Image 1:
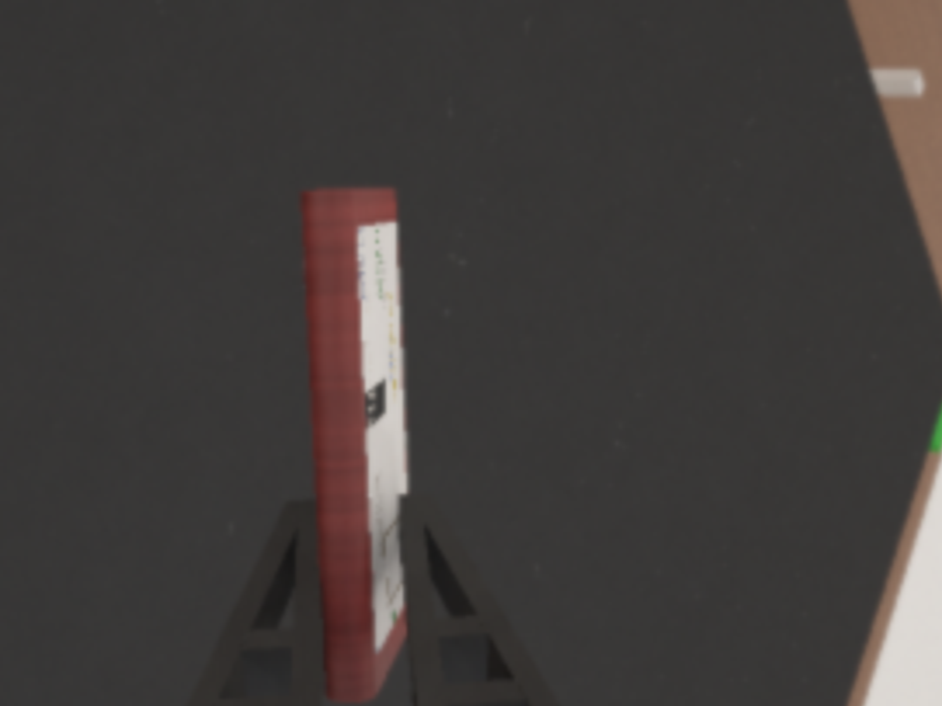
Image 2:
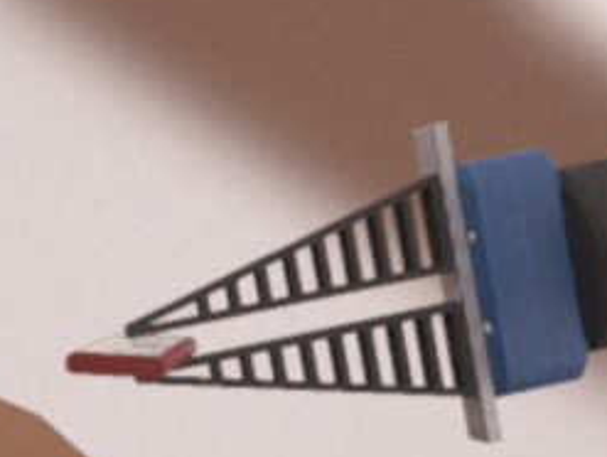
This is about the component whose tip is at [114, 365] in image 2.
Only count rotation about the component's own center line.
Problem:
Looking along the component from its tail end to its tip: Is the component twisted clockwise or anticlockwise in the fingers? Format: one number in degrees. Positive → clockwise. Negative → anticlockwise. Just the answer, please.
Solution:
-13.5

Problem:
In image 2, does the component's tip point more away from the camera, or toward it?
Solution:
toward
